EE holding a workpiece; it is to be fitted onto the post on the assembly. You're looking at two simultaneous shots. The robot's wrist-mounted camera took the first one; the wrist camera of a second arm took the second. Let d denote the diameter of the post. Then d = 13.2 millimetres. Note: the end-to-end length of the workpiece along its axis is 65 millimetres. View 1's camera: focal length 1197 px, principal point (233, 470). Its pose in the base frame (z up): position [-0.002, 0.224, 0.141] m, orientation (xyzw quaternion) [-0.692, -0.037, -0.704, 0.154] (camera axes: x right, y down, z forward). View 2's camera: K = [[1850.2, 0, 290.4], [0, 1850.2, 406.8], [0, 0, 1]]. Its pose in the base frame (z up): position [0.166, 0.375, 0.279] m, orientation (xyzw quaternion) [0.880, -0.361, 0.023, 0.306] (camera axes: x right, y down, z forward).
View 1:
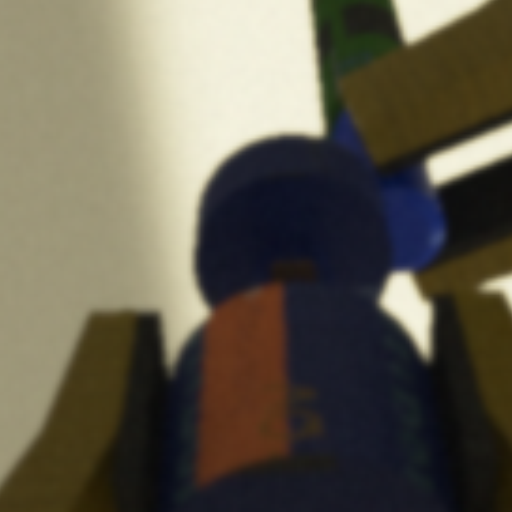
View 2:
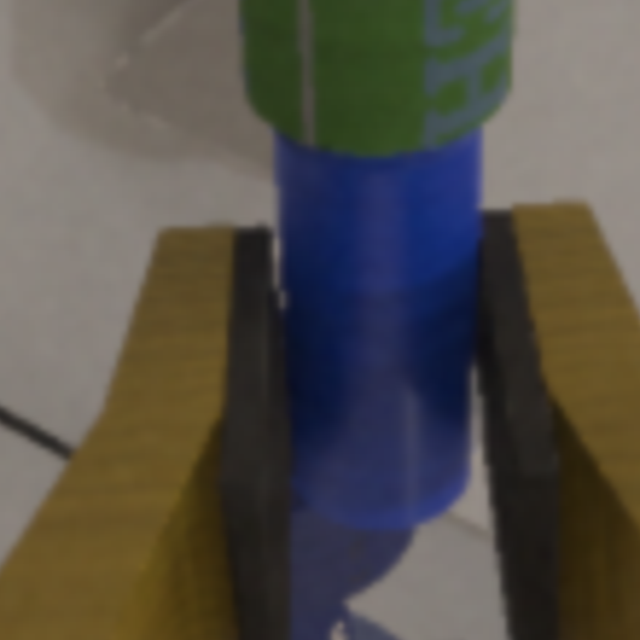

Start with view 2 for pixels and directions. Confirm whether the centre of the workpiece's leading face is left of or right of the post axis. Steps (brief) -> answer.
Leading end at (266, 401), post at (381, 483)
Gap along the axis ≈ 2.1 mm
Pushed straight on, it lands at (264, 381)
Its miss has a component of 112.4 px left
Scale that way ≈ 13.14 px/mm
Offset = 112.4 / 13.14 = 8.6 mm
Answer: Left

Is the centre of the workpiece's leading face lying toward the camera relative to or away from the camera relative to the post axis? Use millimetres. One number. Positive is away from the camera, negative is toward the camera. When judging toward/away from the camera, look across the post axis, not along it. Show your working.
View 2: leading end at (266, 401), post at (381, 483)
View 1: leading end at (290, 220), post at (396, 239)
Let g be the gap along the axis, d the offset away from view 2's camera, and s the offset to the right in view 2
s ≈ -8.6 mm
In view 2 it looks -6.6 mm out along the axis: 0.71 g - 0.7 d - 0.03 s = -6.6
In view 1 it looks -12.8 mm across the axis (right is positive): -0.99 d + 0.11 s = -12.8
Solving: g = 2.1 mm, d = 12.0 mm
Answer: 12.0
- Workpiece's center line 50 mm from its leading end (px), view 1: (302, 464)
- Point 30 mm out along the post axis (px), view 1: (420, 368)
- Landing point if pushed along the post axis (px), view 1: (289, 212)
